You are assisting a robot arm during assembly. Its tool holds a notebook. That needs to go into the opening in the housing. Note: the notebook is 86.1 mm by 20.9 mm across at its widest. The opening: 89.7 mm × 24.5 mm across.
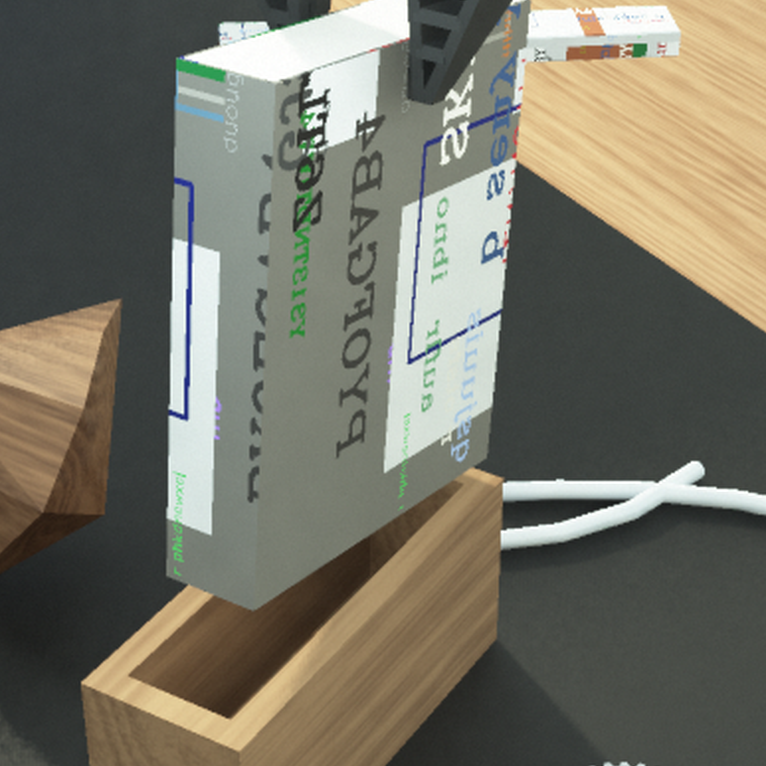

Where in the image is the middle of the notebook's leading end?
(337, 513)
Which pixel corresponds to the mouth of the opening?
(306, 573)
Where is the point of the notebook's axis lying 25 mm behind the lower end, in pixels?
(344, 403)
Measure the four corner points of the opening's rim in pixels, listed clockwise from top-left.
(126, 675), (369, 450), (464, 484), (230, 720)
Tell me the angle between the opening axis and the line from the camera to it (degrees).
51.7
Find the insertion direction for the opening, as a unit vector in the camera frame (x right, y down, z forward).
[-0.02, 0.81, 0.59]
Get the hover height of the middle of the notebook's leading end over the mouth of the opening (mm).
10
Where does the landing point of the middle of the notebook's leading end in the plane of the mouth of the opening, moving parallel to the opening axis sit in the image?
(338, 552)
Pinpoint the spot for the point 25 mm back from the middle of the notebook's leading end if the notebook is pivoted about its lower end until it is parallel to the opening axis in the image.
(336, 412)
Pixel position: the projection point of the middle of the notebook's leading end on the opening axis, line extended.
(305, 533)
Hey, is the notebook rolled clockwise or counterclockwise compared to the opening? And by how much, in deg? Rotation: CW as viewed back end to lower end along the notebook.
2.3° clockwise
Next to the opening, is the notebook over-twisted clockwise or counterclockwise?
clockwise
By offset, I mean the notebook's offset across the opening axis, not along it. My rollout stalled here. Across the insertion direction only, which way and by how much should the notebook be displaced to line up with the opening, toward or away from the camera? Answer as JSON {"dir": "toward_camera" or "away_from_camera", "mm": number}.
{"dir": "toward_camera", "mm": 7}
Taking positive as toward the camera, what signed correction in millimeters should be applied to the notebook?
+7 mm
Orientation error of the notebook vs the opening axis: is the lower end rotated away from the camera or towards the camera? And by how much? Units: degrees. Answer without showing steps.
8.8° towards
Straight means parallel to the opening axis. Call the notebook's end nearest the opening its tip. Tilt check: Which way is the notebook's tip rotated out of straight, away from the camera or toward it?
The tip is rotated 8.8° toward the camera.
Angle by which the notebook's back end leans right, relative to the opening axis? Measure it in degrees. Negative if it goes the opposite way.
+3.9
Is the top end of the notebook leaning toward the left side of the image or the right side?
Right side
